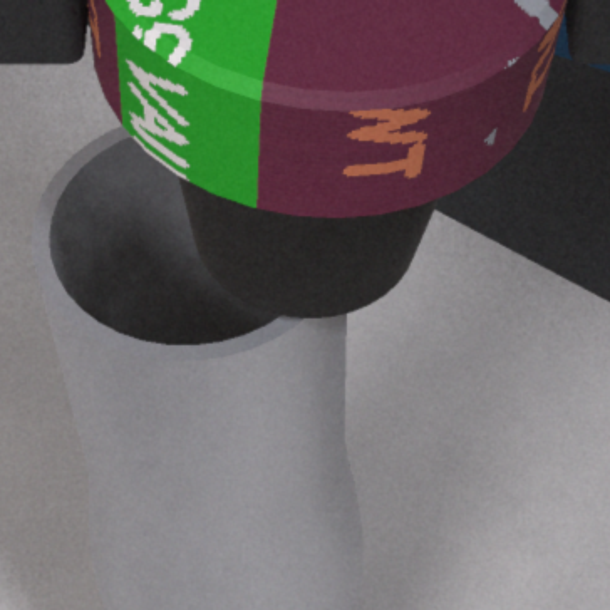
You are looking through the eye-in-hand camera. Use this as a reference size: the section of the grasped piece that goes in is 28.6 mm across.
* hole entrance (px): (190, 229)
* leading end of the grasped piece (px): (305, 226)
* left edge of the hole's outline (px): (49, 238)
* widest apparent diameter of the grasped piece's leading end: 224 px
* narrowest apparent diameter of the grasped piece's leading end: 175 px
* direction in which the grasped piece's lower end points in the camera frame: [-0.06, 0.49, 0.87]
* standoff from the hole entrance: 0.9 mm
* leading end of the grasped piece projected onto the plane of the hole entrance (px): (305, 232)
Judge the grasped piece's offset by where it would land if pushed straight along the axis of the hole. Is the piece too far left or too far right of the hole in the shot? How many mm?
Right, 11.8 mm
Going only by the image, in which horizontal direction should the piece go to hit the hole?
Leftward
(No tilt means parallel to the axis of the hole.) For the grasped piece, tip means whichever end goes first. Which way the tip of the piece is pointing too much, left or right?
It points too much to the left.
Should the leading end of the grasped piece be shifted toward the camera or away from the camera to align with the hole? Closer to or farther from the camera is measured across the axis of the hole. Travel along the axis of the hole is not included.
away
